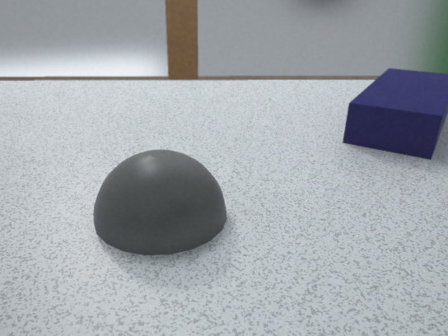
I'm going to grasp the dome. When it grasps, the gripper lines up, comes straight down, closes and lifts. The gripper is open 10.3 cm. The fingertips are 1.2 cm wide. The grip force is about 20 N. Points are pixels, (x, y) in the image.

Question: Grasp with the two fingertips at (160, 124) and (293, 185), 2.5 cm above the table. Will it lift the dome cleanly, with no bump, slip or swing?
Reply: No
